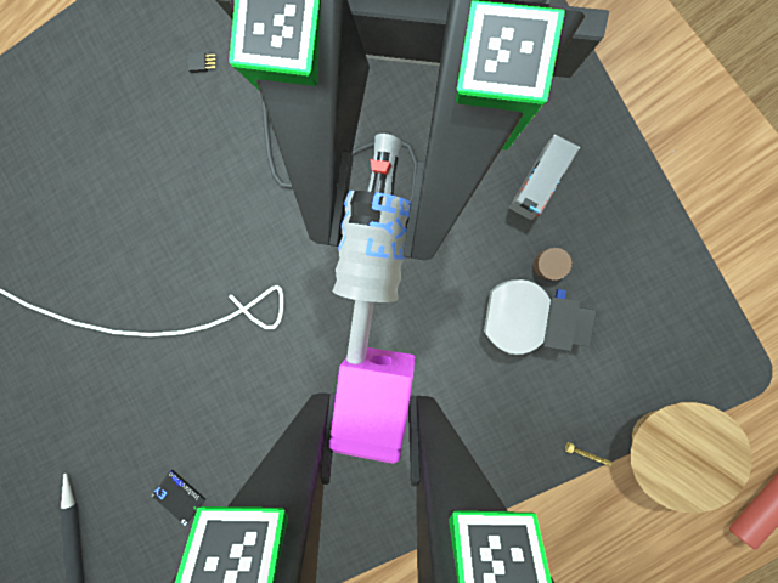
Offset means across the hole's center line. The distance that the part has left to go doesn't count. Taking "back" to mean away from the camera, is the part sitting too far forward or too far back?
too far forward
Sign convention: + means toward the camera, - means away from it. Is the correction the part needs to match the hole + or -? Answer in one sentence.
The correction is -.
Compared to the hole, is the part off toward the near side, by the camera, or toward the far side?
Toward the near side, 3 mm.
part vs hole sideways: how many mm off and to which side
7 mm, left
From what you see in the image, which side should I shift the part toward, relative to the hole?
The right
